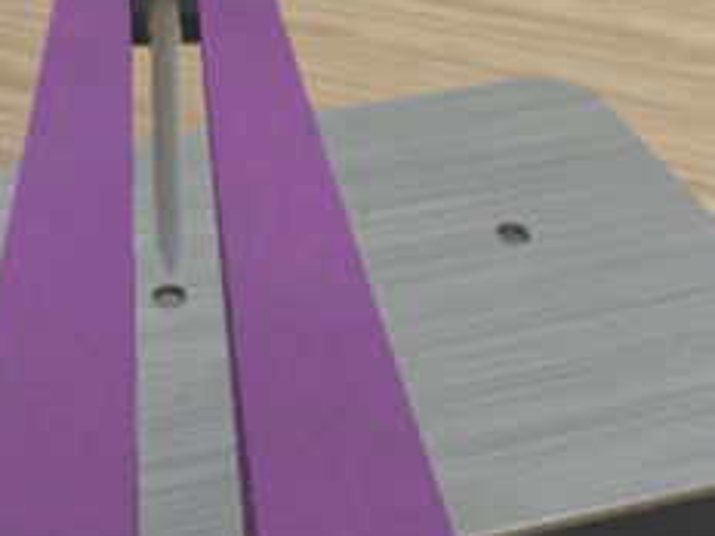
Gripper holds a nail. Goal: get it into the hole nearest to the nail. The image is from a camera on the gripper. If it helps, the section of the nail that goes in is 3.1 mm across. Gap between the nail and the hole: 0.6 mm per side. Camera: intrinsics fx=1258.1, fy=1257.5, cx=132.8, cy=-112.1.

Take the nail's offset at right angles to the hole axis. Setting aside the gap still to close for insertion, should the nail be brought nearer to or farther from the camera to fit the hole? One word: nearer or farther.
farther
